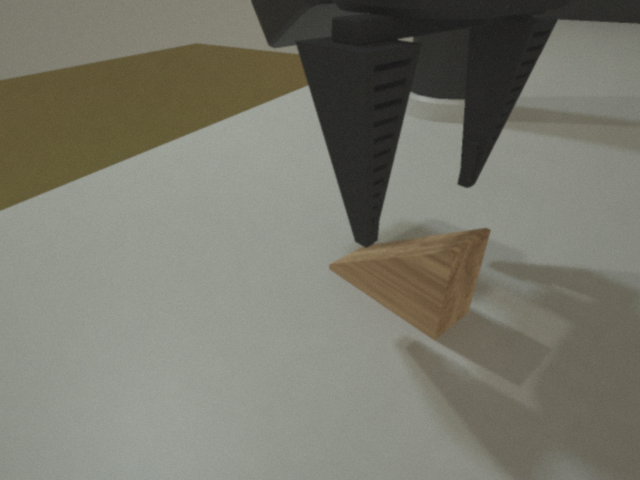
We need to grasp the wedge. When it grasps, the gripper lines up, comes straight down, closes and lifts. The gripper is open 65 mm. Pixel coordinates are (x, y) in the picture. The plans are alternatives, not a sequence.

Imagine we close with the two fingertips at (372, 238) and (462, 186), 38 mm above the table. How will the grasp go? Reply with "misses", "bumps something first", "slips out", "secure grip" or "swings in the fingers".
misses

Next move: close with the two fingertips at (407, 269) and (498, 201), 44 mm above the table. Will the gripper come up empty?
Yes.

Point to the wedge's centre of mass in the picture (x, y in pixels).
(413, 273)
